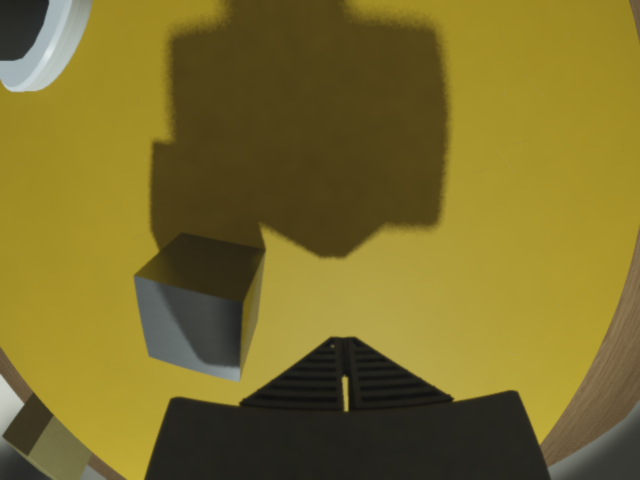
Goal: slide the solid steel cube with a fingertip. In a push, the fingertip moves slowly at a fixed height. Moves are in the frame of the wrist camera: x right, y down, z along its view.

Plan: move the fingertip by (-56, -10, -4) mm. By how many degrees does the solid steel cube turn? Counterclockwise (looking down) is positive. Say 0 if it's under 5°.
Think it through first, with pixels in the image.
The push goes from (342, 340) to (221, 318).
In the image, it goes mostly left.
The center of mass is at (205, 303). Projected to the push's height, it's at (201, 311).
The push's line passes through the center of mass.
Pushing left, through the center of mass, slides it with almost no turn.
Answer: 0

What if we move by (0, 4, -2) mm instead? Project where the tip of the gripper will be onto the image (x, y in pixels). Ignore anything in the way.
(342, 349)

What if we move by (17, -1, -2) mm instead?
(380, 337)

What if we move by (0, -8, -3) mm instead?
(343, 325)
